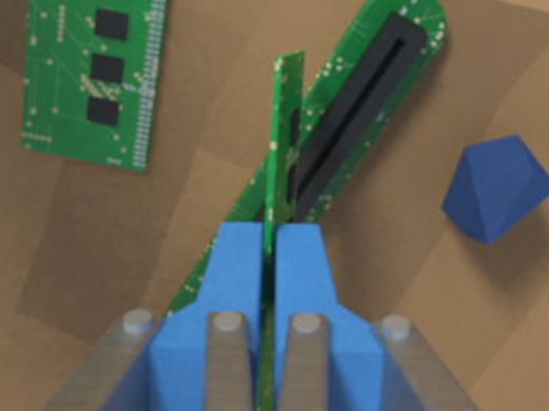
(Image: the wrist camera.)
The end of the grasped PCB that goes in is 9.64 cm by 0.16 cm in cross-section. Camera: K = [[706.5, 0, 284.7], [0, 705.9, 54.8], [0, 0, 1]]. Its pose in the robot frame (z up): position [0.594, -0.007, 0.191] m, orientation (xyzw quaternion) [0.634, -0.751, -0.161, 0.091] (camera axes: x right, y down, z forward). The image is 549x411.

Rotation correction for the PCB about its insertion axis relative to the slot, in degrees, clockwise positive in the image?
+28.0
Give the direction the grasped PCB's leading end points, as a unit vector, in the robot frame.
[-0.32, -0.03, -0.95]
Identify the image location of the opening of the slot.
[310, 176]
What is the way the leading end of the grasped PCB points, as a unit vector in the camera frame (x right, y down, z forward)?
[0.15, -0.04, 0.99]
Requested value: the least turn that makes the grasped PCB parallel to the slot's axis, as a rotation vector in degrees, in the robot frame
[2, -19, 0]
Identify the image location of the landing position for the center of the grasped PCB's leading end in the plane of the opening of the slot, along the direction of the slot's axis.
[294, 193]
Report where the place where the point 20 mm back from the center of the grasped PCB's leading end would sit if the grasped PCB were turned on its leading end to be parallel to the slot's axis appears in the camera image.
[286, 275]
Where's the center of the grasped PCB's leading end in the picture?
[290, 227]
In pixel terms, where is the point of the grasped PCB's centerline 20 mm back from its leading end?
[279, 251]
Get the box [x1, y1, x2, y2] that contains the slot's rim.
[231, 44, 403, 289]
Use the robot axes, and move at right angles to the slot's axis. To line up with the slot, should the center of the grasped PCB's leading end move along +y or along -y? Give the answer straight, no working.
-y
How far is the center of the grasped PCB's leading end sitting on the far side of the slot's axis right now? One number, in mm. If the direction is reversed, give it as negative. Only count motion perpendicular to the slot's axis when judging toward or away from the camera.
6.1
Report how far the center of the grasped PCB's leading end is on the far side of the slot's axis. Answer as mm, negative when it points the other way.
6.1
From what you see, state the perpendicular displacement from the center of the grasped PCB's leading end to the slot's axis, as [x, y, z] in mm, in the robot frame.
[4.9, -5.6, 0.0]
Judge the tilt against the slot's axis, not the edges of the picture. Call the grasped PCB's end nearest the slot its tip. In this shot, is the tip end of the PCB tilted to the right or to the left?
It's tilted to the right.
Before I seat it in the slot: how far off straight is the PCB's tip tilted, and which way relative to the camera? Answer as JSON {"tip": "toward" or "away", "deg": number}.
{"tip": "away", "deg": 17.9}
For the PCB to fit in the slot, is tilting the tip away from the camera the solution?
No
